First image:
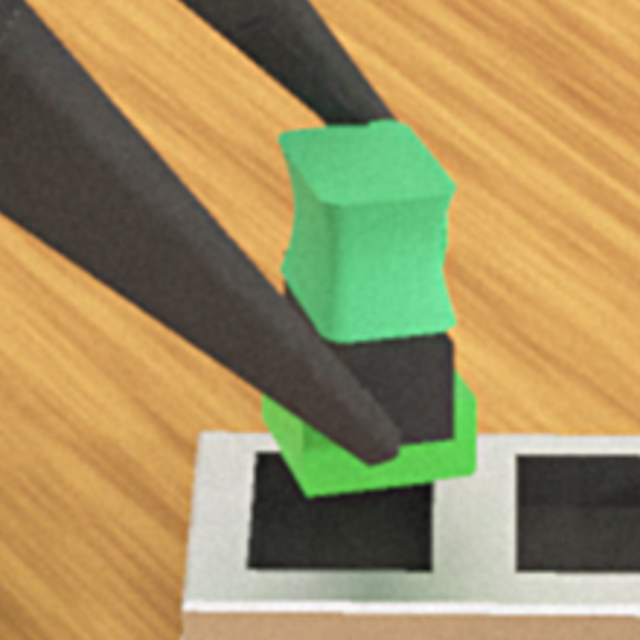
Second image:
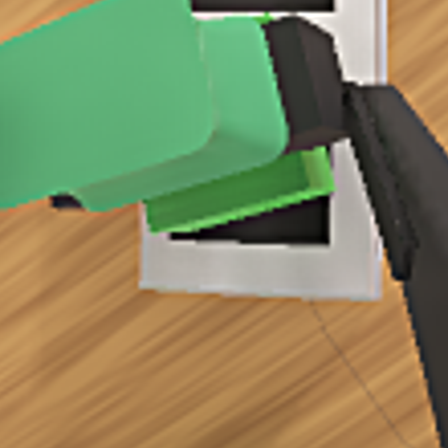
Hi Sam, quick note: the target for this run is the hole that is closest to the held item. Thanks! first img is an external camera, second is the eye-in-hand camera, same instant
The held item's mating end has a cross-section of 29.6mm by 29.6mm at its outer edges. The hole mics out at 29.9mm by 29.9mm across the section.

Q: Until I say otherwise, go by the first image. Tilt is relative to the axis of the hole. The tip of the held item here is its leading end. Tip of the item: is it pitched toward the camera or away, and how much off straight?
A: Toward, 15°
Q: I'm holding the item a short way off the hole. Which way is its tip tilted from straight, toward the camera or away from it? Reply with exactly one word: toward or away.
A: toward
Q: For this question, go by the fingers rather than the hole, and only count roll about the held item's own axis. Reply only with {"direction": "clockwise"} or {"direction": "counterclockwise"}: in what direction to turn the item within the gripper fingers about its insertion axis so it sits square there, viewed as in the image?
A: {"direction": "clockwise"}
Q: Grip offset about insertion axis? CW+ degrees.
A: -17°
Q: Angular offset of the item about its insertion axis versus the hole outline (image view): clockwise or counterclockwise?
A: counterclockwise
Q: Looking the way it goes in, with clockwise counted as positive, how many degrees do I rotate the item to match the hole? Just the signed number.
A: +16
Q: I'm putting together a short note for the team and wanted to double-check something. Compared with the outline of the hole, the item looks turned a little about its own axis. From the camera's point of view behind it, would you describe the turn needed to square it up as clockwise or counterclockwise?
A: Clockwise
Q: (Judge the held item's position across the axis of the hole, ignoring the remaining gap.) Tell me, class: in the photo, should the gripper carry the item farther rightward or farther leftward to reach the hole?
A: It should carry it farther leftward.
